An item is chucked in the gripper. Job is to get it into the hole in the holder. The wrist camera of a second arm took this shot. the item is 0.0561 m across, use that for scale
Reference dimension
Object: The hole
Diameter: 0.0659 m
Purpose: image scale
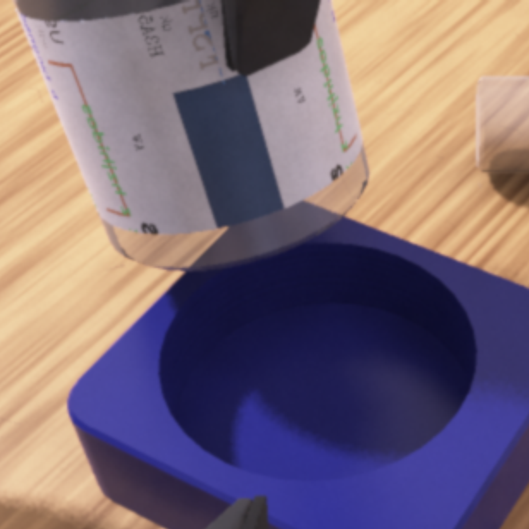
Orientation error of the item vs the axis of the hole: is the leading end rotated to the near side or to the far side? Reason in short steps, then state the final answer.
If it were straight, the item would be seen about 50° from end-on
It's seen about 66° from end-on
Its top leans 66 - 50 = 16° to the far side, so its leading end points to the near side
Answer: Near side
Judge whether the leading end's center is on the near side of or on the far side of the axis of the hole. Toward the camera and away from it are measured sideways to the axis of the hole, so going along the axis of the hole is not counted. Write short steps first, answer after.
Leading end at (241, 206), hole at (318, 351)
Gap along the axis ≈ 15.9 mm
Pushed straight in, it lands at (251, 261)
Its miss has a component of 97.8 px to the far side
Scale that way ≈ 3.34 px/mm
Offset = 97.8 / 3.34 = 29.3 mm
Answer: Far side
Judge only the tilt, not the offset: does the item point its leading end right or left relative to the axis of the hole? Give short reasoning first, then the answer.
Leading end at (241, 206)
30 mm back along its center line: (197, 65)
If it were straight, that would be at (219, 81)
The difference has a component of 20.3 px left
At about 5.29 px/mm, that's 20.3 / 5.29 = 3.8 mm
Its top leans asin(3.8 / 30) = 7° that way, so its leading end points right
Answer: Right
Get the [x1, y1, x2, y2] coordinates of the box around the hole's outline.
[158, 243, 476, 479]
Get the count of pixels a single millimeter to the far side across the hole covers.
3.6
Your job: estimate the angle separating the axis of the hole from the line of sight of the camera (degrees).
42
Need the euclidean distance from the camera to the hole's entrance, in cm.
23.1 cm
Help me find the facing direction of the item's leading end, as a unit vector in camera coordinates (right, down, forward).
[0.18, 0.76, 0.63]
